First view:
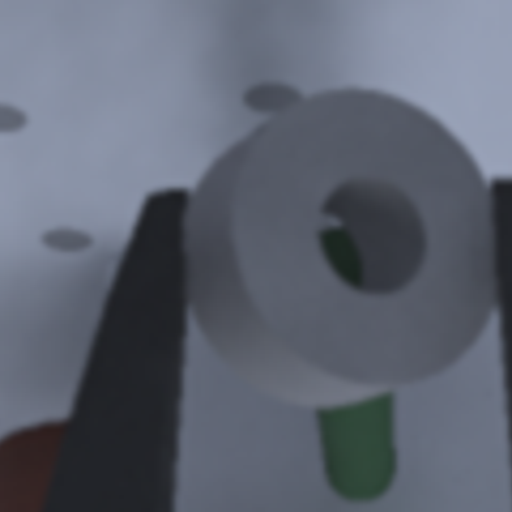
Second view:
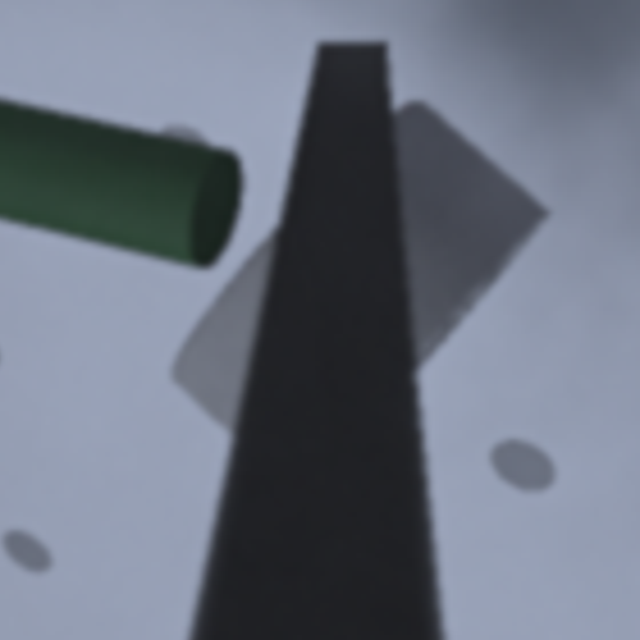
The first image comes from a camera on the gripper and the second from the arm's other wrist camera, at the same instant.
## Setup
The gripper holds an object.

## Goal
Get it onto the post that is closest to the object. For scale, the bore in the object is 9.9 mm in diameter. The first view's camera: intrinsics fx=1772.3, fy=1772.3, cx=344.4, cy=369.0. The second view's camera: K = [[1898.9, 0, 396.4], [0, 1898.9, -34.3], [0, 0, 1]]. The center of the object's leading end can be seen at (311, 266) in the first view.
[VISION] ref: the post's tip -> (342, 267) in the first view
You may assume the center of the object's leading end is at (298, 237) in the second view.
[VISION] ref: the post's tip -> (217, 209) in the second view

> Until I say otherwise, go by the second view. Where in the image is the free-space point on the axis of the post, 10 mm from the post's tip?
(348, 240)
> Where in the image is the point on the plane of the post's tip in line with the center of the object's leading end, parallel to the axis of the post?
(192, 212)
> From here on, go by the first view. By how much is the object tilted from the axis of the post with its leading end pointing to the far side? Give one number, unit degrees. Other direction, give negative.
+15
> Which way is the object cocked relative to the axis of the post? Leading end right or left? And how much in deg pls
Left, 27°
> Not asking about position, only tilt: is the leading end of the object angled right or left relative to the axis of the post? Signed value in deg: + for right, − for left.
-27
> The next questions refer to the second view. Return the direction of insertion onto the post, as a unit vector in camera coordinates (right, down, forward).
[-0.93, -0.17, 0.32]
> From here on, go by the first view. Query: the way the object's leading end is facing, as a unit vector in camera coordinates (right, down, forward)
[-0.45, 0.16, 0.88]
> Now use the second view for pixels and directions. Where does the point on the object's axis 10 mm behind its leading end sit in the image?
(409, 338)
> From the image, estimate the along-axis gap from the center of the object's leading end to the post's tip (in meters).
0.0080 m
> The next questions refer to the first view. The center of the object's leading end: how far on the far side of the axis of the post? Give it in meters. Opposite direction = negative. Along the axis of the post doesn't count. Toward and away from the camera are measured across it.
-0.0033
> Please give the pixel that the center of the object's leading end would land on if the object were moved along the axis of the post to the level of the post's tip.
(316, 303)
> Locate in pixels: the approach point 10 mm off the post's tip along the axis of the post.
(338, 218)
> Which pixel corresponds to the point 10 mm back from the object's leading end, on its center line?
(364, 239)
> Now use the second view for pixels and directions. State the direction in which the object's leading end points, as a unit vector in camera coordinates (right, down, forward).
[-0.74, -0.64, 0.18]
